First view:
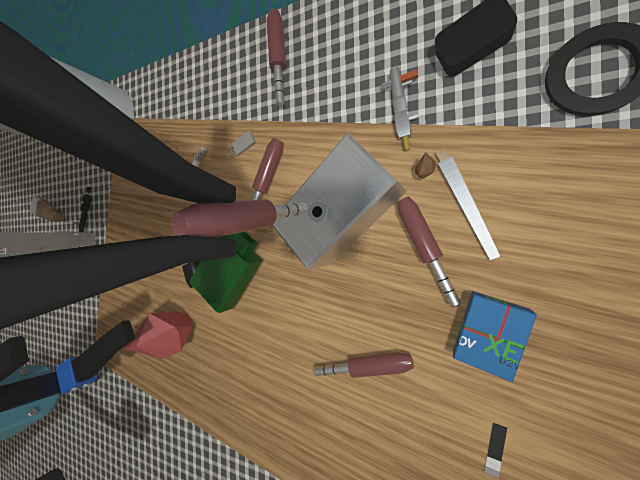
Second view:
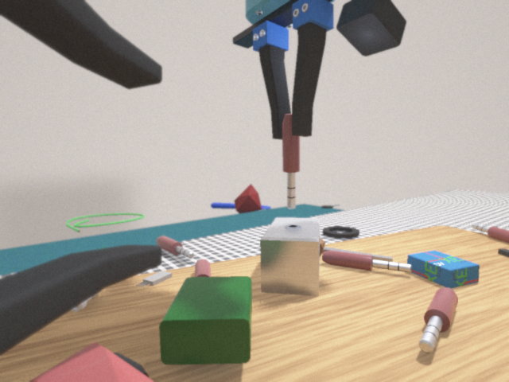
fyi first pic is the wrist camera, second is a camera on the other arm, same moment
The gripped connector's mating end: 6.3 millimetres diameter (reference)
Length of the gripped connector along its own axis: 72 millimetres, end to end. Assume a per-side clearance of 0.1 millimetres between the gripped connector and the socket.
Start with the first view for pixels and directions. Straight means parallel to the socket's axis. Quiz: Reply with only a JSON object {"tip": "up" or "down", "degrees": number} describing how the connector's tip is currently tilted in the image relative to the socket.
{"tip": "up", "degrees": 10}

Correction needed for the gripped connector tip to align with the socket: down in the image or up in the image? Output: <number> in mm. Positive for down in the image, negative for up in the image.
0.4

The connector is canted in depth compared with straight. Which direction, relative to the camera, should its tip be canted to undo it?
Away from the camera
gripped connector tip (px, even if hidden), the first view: (303, 208)
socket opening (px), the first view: (317, 211)
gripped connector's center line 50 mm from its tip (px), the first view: (230, 217)
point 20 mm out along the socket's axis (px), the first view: (300, 208)
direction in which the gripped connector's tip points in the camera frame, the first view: [0.53, -0.17, 0.83]
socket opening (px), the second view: (293, 226)
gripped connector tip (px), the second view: (291, 207)
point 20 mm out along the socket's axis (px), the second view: (292, 201)
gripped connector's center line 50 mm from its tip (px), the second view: (291, 144)
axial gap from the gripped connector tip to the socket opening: 14.5 mm
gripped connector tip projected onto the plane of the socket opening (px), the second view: (291, 226)
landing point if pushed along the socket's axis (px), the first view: (315, 210)

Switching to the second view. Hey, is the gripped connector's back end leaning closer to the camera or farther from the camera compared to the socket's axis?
closer
